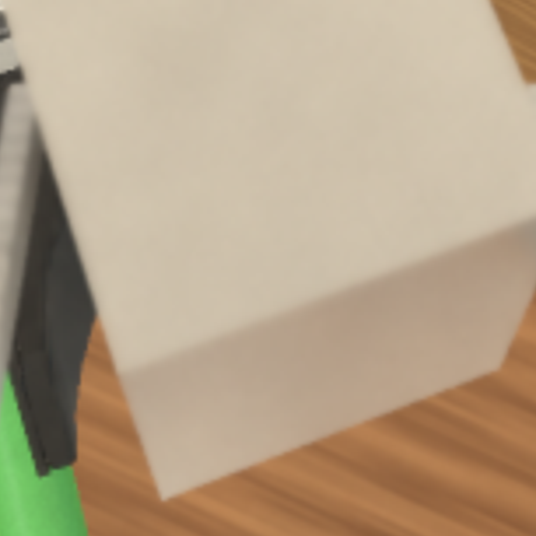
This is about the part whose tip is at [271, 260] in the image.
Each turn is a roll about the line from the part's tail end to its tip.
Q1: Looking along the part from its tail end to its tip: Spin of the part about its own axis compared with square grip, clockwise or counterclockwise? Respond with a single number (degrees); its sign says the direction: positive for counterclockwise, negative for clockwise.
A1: 20
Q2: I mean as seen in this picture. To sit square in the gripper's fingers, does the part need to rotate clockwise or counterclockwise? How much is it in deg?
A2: 20° clockwise
